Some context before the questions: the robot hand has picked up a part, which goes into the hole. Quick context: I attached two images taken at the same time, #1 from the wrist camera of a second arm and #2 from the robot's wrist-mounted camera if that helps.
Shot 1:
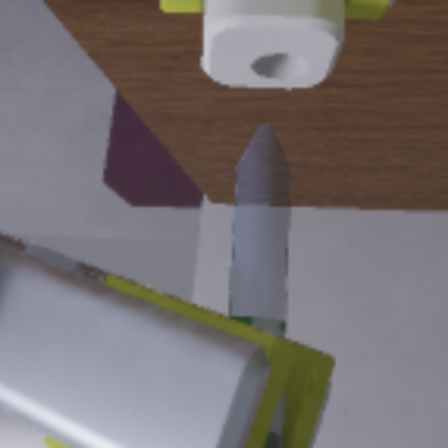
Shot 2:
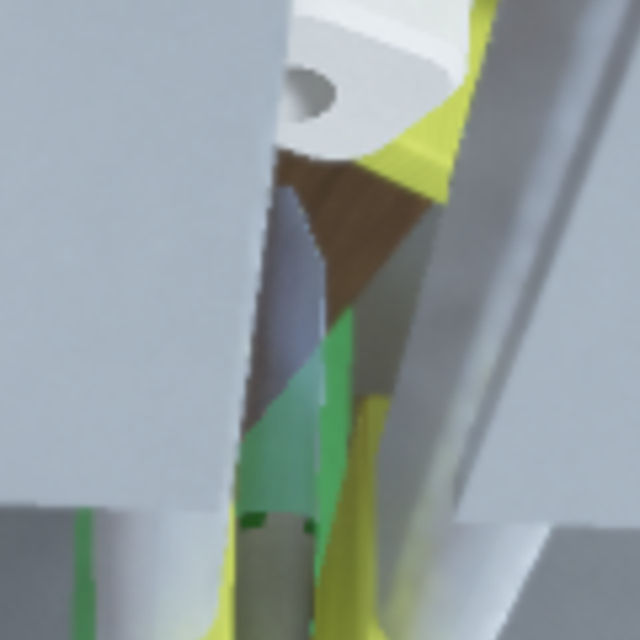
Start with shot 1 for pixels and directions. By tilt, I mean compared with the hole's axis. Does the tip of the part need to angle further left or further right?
Further left
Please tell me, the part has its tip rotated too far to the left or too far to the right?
Too far to the right.
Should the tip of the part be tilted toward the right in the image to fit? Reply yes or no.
no
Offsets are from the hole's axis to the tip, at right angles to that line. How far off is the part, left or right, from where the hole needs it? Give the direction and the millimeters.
2.1 mm left
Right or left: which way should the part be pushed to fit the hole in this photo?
It should be pushed to the right.
